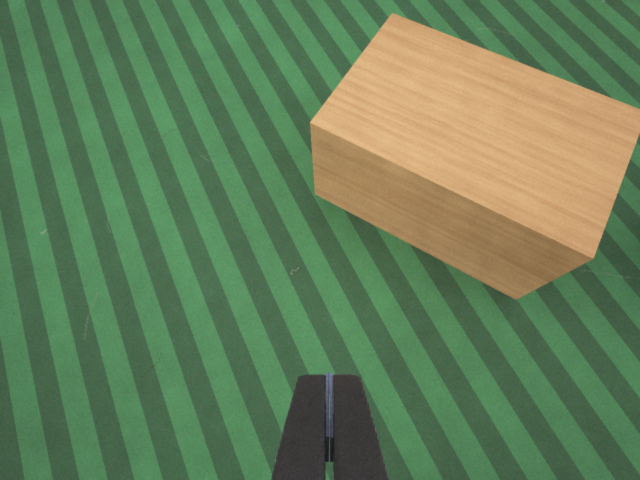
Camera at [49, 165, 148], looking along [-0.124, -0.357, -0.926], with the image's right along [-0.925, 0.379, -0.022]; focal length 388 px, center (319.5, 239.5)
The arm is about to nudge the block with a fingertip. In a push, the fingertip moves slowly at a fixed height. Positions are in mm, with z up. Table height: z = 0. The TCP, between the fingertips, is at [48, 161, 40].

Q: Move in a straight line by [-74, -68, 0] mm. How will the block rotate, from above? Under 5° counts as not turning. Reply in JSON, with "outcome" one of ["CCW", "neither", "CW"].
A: {"outcome": "CW"}

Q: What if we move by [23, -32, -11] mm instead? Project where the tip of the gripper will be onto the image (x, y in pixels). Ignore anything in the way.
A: [220, 312]

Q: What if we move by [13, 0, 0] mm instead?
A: [283, 403]

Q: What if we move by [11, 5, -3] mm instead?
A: [296, 421]
